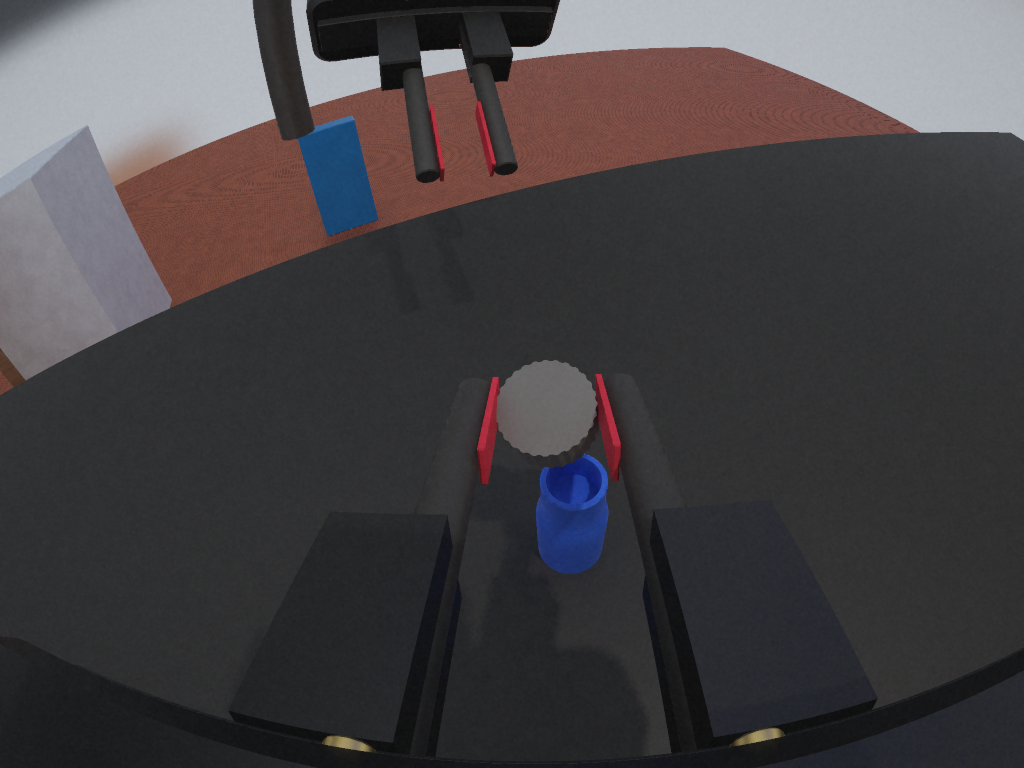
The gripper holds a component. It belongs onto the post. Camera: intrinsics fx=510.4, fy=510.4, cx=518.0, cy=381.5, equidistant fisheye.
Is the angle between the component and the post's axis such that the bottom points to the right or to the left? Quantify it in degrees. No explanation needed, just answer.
6.5 deg right
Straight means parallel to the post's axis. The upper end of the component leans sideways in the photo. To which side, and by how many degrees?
Left, 6.5°
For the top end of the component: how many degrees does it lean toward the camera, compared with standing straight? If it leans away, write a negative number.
+17.9°
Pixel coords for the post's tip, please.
(573, 479)
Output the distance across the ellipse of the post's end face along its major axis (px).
66
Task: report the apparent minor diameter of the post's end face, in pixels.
56
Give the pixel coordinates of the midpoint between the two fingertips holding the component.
(547, 390)
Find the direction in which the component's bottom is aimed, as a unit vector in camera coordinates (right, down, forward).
[0.19, 0.41, 0.89]
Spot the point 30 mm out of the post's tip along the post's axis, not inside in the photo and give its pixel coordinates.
(576, 426)
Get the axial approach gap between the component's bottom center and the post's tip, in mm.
32.8
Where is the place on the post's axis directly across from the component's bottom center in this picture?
(576, 420)
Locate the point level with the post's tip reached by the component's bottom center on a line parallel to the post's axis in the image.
(552, 480)
